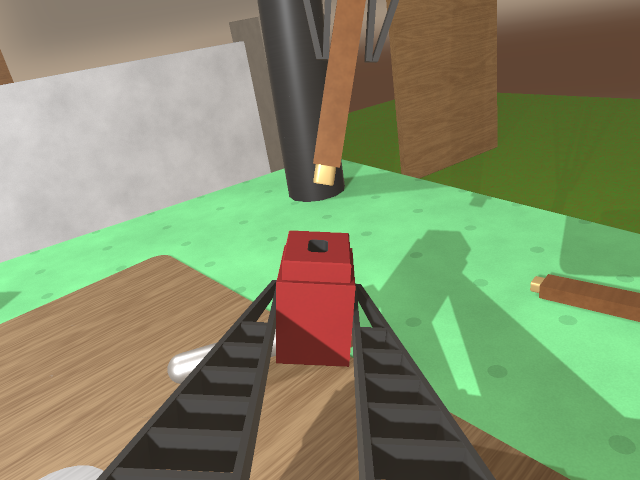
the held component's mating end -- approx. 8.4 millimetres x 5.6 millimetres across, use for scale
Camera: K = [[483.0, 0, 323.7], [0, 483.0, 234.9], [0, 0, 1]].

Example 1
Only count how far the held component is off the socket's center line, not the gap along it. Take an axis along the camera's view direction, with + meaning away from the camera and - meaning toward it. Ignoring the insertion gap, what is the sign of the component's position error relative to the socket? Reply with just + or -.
-
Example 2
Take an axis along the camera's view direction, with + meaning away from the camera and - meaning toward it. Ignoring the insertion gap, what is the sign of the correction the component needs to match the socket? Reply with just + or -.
+
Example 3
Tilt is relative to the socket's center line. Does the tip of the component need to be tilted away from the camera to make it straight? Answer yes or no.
yes
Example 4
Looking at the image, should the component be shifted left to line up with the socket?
Yes
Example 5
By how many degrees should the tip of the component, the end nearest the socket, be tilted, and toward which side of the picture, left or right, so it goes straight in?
6° to the right
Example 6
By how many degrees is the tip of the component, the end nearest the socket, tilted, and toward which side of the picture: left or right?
6° to the left
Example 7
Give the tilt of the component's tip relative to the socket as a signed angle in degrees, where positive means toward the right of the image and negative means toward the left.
-6°
